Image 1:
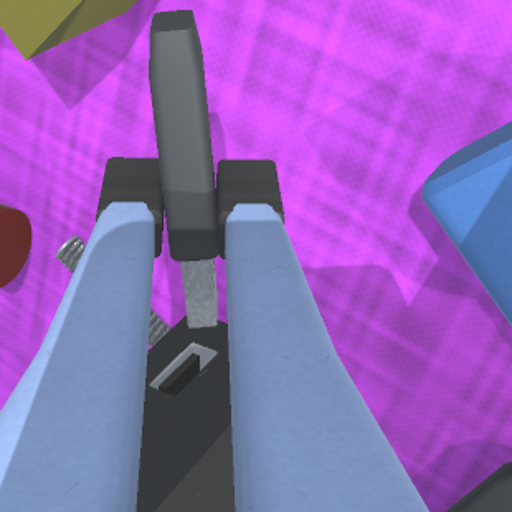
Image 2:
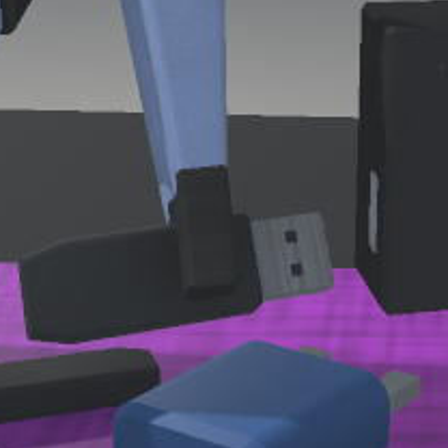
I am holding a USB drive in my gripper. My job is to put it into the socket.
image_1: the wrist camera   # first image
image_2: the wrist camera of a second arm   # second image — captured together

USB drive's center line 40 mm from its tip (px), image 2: (69, 291)
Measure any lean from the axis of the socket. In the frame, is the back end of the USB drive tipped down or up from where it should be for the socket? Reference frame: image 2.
down
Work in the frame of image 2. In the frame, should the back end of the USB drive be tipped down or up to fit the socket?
up
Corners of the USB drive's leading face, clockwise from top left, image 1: (189, 290), (216, 288), (217, 326), (188, 329)
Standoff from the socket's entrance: 7.8 mm
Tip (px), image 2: (324, 251)
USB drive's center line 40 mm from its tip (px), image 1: (176, 64)
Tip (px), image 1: (203, 308)
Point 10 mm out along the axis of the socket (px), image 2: (311, 215)
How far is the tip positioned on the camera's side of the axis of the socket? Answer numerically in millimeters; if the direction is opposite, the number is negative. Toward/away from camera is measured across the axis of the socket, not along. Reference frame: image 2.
-1.8
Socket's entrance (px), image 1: (184, 368)
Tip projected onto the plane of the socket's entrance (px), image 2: (372, 247)
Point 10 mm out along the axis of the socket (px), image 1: (182, 316)
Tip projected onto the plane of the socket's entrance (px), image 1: (203, 347)
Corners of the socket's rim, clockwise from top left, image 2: (370, 168), (377, 177), (375, 253), (368, 243)
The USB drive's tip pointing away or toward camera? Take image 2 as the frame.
away
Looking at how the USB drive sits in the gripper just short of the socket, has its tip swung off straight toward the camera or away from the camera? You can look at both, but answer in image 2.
Its tip has swung 6° away from the camera.
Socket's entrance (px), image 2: (373, 211)
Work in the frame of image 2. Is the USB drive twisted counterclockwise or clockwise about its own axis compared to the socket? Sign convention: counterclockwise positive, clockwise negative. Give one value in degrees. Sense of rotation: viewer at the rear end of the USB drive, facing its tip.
33
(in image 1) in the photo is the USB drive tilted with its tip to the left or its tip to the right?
right
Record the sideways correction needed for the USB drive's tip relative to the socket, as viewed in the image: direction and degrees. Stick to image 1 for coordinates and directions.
Left, 5°
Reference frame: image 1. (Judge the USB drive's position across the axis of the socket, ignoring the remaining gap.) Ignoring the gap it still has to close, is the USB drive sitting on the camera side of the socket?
No
